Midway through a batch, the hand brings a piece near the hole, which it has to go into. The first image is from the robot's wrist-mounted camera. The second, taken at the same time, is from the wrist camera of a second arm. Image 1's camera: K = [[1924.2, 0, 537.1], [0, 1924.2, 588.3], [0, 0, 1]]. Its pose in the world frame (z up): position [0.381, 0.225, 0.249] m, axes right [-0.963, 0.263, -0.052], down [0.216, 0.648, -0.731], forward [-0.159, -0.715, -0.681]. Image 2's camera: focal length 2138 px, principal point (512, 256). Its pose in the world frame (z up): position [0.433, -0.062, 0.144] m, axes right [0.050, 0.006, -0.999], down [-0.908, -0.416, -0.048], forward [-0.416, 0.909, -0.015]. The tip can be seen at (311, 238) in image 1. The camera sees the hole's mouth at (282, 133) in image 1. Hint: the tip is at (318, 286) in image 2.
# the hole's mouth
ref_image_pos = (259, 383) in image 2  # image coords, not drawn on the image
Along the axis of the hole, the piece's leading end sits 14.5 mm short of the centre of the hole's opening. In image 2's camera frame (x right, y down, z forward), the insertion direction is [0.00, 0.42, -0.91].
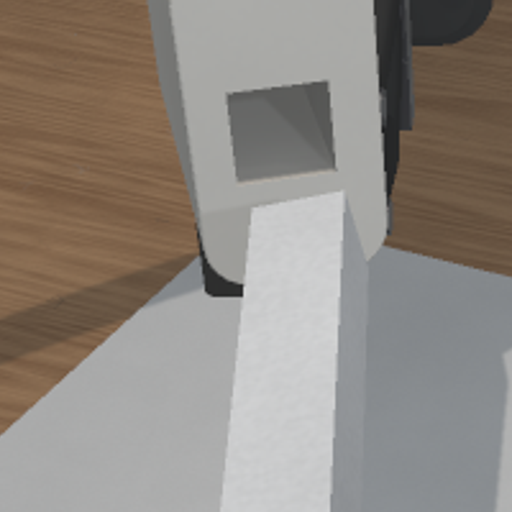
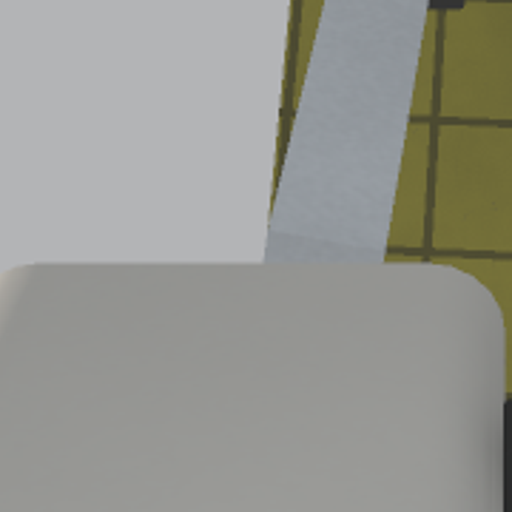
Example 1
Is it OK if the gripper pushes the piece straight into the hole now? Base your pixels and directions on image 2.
Not yet. Swing the piece's rear end 13 deg away from the camera, pivoting on its tip. Twist it 11 deg clockwise, as seen from its rear end. Move the piece 2.6 mm left and 0.7 mm away from the camera. Then slide it straight in.
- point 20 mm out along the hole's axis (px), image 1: (321, 243)
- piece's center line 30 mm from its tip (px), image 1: (296, 460)
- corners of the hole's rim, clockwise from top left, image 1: (225, 93), (328, 80), (336, 172), (237, 185)
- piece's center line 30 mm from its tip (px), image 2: (365, 63)
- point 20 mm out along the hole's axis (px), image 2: (288, 255)
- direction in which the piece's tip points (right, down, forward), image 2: [-0.06, 0.60, -0.79]
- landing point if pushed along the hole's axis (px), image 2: (300, 381)
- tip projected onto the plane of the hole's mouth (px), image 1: (283, 159)
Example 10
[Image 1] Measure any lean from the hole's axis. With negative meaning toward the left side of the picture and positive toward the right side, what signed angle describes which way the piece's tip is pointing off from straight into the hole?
+13°
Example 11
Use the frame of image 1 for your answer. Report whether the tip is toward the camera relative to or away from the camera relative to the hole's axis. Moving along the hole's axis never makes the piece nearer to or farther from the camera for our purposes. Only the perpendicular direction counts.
away
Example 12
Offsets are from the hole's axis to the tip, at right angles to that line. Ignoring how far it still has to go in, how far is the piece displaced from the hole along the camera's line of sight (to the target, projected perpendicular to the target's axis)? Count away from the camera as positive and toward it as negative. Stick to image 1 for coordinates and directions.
+2.6 mm
